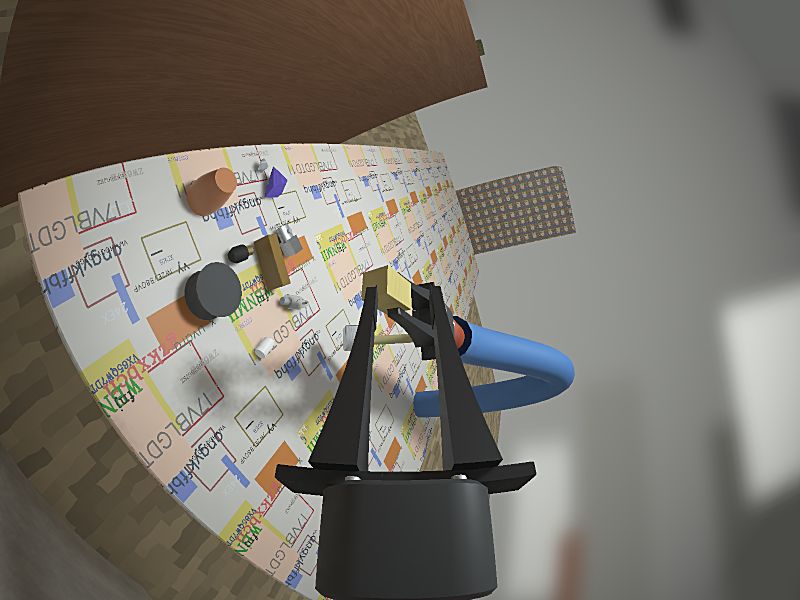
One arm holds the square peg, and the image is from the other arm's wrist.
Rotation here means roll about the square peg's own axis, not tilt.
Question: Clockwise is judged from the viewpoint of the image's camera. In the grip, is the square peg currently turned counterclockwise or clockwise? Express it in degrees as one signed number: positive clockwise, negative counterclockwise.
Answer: -0.6
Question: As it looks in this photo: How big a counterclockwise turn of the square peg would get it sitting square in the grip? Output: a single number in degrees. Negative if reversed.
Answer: -0.6
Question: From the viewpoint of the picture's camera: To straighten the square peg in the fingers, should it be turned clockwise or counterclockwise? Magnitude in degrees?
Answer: Clockwise, 0.6°
